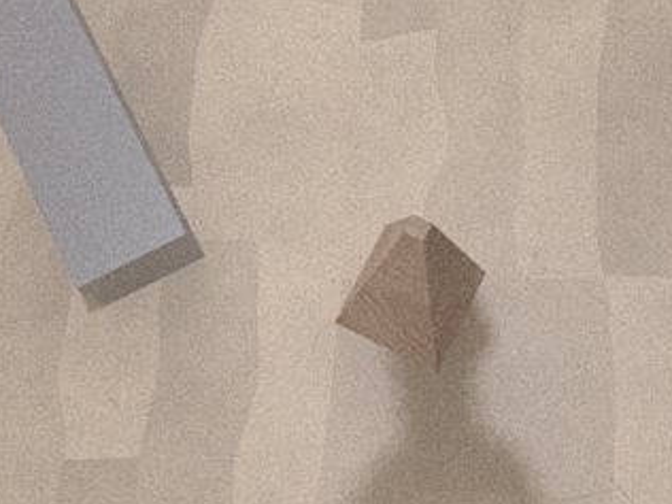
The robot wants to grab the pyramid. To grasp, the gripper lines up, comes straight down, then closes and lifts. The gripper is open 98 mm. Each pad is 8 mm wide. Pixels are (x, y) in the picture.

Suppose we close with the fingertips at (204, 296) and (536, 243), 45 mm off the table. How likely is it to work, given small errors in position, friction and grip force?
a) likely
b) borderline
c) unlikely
b
